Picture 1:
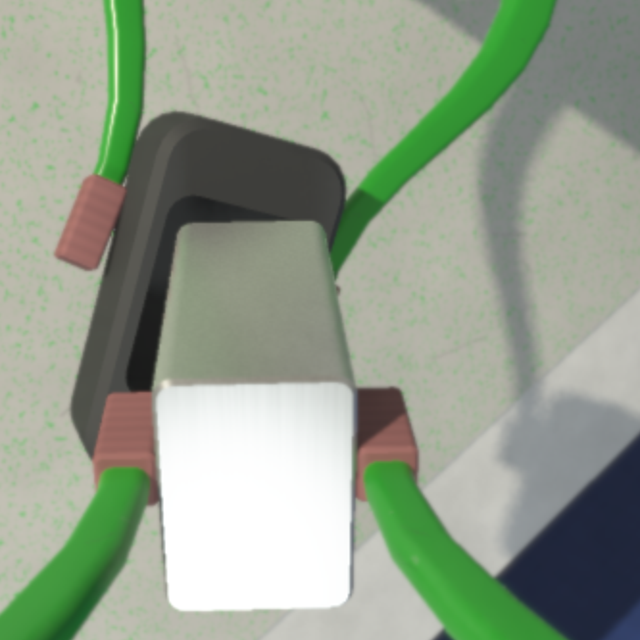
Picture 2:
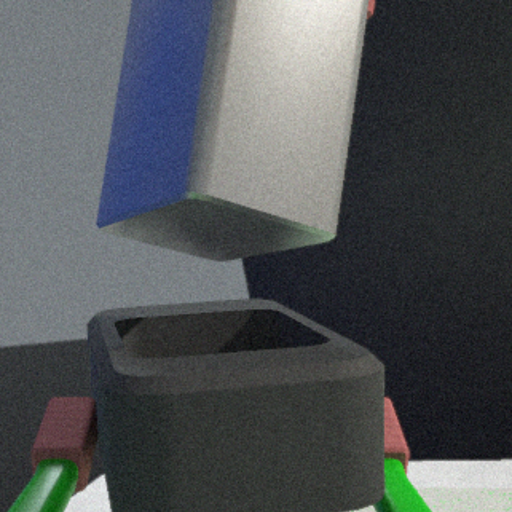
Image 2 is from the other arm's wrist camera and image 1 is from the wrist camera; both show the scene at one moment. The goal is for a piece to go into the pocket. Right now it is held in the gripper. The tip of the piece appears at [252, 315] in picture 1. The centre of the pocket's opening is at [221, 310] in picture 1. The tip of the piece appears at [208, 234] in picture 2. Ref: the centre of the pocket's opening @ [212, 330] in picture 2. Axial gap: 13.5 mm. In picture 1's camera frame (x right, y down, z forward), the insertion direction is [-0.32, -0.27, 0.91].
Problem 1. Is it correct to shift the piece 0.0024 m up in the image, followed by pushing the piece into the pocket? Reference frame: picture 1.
Not yet. That move goes the wrong way. Swing the piece's rear end 17.3° right and 9.5° up in the image, pivoting on its tip. Twist it 19.1° clockwise, as seen from its rear end. Shift the piece 0.0024 m down in the image. Then push it straight in.

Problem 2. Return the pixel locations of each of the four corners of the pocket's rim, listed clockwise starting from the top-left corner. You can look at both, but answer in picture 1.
[173, 189], [320, 227], [264, 421], [119, 396]

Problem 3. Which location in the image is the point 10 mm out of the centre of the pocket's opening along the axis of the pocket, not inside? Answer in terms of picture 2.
[209, 259]

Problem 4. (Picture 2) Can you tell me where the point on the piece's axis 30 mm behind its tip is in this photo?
[240, 20]

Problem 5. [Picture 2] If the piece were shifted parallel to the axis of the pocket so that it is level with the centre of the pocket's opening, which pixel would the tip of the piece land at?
[212, 333]

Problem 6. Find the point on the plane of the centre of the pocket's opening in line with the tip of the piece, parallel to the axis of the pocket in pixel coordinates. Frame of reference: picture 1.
[227, 296]

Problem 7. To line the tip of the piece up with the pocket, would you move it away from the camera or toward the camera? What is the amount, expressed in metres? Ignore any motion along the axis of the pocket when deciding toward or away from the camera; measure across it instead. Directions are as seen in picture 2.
Away, 0.0026 m

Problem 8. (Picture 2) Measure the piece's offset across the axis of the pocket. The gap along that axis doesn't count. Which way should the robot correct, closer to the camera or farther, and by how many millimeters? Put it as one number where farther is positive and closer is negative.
+2.6 mm
